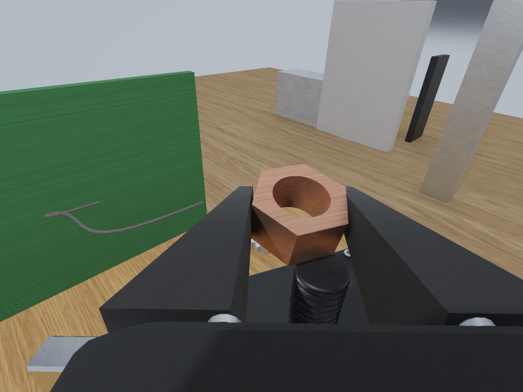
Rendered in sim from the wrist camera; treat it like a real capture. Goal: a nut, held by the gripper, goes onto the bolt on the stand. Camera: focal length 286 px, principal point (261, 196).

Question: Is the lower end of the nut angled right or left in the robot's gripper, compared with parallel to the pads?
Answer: left
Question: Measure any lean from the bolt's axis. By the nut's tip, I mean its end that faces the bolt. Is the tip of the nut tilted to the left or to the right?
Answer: The tip is tilted to the left.
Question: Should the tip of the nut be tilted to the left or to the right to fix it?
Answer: The tip should be tilted to the right.
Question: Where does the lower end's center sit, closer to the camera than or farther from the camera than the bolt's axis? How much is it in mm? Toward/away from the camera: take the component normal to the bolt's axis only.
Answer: 14.0 mm farther
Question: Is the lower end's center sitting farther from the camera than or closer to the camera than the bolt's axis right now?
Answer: farther
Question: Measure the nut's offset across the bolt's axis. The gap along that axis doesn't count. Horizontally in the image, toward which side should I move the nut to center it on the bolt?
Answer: The right.
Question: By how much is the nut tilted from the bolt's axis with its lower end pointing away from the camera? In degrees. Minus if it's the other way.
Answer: 9.7
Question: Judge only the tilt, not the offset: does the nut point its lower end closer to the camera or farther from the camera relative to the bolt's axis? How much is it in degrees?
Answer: 9.7° farther
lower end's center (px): (292, 226)
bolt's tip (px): (322, 268)
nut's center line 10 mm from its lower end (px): (297, 208)
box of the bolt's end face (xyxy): [296, 250, 348, 289]
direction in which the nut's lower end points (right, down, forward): [-0.11, 0.72, 0.69]
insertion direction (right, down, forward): [-0.03, 0.84, 0.54]
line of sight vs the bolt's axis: 44.8°
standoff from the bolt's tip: 5.3 mm
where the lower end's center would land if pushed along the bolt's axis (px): (291, 236)
